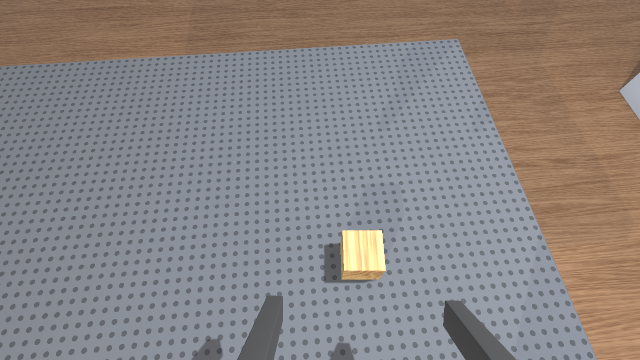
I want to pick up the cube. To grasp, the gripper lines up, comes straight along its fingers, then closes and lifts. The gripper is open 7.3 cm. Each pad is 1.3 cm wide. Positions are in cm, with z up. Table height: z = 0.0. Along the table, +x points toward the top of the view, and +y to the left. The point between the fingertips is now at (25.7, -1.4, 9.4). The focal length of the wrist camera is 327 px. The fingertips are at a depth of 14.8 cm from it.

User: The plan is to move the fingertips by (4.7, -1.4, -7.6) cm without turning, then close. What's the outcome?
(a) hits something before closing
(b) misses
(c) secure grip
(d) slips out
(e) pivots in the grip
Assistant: c

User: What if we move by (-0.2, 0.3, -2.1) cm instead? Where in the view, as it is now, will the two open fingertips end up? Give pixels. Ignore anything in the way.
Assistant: (280, 319) and (424, 323)

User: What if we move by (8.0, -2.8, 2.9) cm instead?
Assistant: (342, 129) and (490, 132)

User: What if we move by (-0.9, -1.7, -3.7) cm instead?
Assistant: (319, 335) and (455, 339)

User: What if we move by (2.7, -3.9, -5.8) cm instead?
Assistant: (354, 276) and (466, 279)
